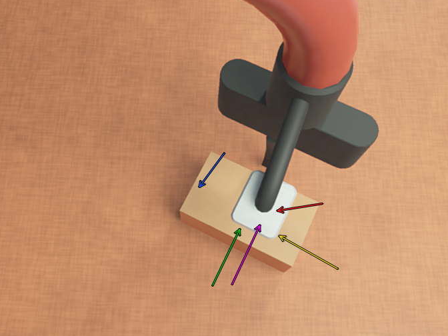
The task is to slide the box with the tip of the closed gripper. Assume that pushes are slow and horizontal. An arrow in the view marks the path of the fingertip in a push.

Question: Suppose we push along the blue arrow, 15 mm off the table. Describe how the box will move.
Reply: It slides, and turns counterclockwise by about 25° (seen from above).
